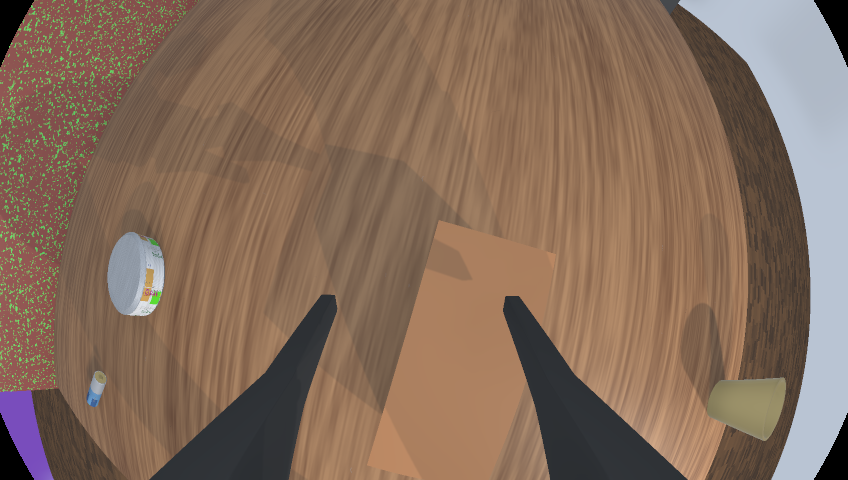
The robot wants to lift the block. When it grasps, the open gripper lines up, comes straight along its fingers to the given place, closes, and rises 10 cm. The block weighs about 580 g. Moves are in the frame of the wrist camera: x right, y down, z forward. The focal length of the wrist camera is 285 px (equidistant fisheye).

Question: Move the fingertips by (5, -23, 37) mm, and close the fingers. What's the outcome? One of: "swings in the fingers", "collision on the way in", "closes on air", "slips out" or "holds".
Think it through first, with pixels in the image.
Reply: Open fingertips: (364, 246) and (496, 247)
Their height above the table: 58 mm
Way in: a finger hits the block at (513, 271).
Answer: collision on the way in

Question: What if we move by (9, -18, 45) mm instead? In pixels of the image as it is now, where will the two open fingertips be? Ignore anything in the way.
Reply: (373, 254) and (498, 255)

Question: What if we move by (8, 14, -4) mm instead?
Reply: (351, 335) and (521, 334)
